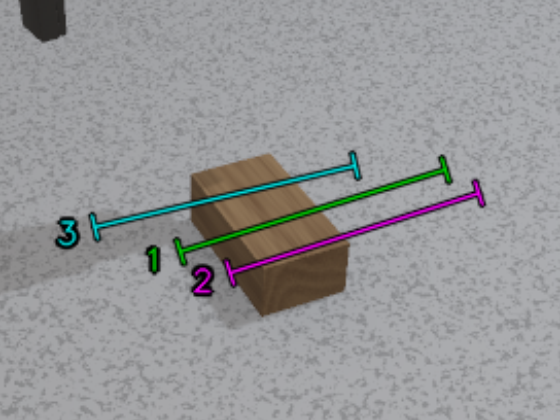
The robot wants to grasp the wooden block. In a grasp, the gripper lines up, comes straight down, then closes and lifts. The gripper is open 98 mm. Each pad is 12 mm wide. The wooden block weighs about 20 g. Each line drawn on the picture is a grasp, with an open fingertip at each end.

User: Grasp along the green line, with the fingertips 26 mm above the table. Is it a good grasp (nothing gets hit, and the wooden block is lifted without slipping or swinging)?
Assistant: No.
